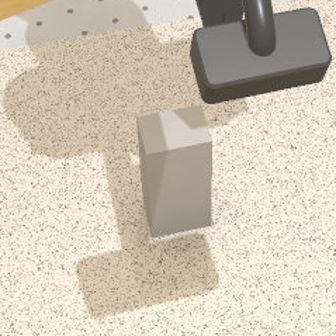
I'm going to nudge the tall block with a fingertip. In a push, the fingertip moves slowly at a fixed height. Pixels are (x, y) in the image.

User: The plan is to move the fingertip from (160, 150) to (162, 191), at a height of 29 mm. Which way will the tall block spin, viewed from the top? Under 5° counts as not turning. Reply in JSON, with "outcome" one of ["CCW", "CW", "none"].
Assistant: {"outcome": "CCW"}
